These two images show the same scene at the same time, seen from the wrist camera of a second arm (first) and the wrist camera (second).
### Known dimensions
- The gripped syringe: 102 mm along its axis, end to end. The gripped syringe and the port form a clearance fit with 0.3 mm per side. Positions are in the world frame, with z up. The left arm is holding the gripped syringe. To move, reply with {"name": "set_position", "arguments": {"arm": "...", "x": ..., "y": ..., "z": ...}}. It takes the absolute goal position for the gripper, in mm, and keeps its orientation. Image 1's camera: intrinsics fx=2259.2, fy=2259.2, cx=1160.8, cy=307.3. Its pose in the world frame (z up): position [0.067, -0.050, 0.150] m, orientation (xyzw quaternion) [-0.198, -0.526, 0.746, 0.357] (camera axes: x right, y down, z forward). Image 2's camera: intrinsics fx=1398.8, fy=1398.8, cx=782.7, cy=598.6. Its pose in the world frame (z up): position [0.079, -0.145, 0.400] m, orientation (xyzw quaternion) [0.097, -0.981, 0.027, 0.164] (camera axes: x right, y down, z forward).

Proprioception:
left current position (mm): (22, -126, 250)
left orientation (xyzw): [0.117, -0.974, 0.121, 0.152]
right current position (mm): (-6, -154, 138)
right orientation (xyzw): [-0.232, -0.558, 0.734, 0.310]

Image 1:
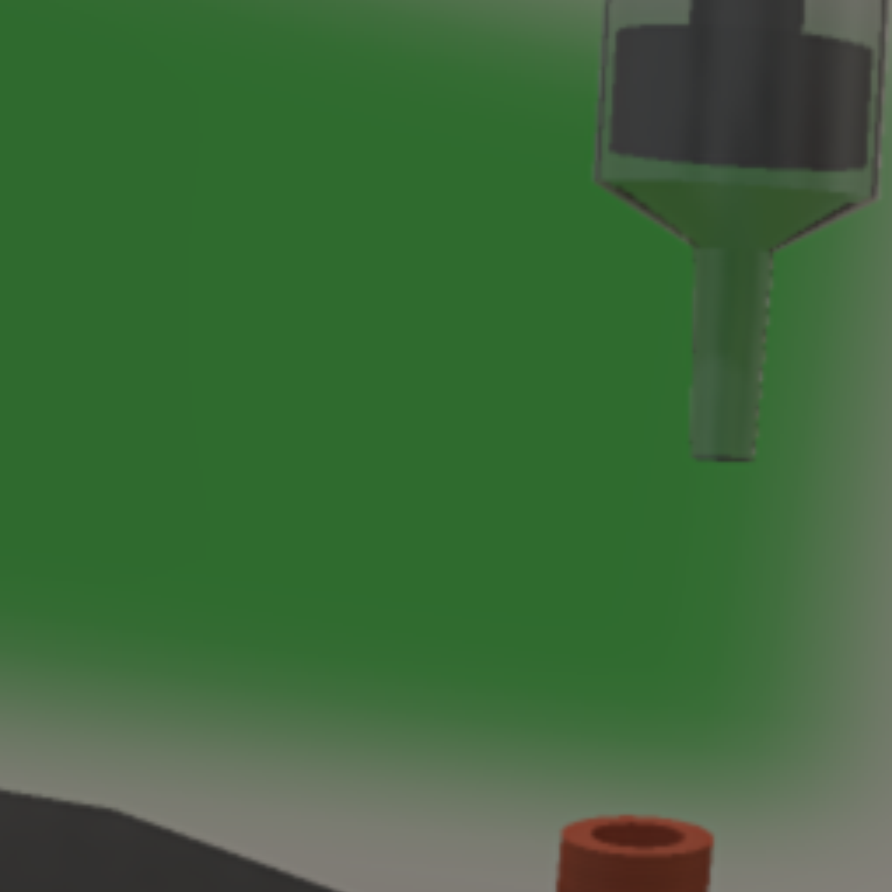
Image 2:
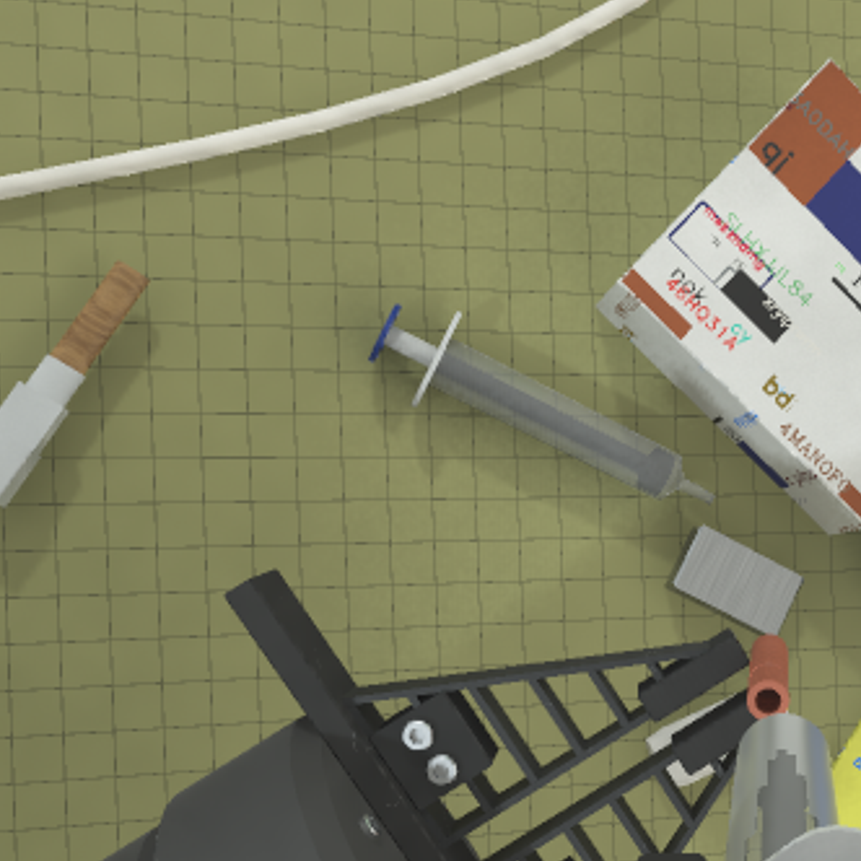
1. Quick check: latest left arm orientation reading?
[0.117, -0.974, 0.121, 0.152]
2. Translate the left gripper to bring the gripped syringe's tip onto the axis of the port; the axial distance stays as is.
{"name": "set_position", "arguments": {"arm": "left", "x": 25, "y": -126, "z": 249}}
